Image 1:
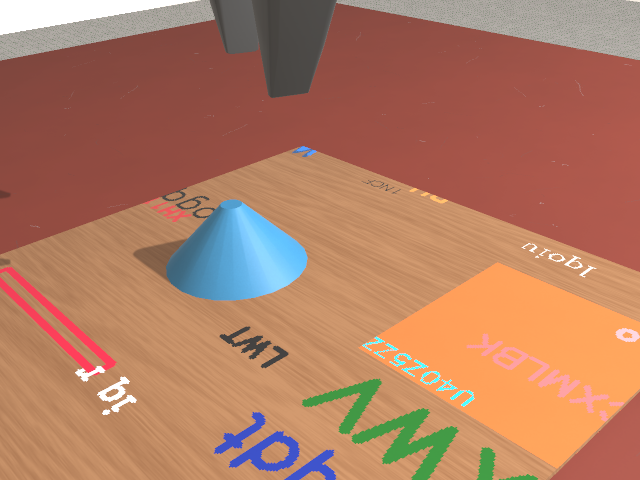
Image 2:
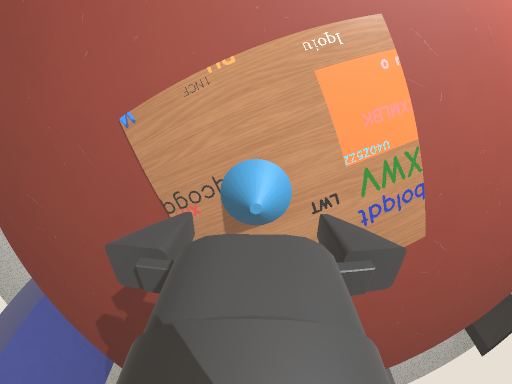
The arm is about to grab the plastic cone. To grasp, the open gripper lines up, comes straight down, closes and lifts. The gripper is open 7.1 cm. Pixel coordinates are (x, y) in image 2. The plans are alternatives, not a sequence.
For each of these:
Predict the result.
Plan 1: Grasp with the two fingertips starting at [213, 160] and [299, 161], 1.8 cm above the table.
The fingers miss it, and close on air.
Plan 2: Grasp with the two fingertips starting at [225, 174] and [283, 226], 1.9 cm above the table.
It slips out of the fingers as they lift.
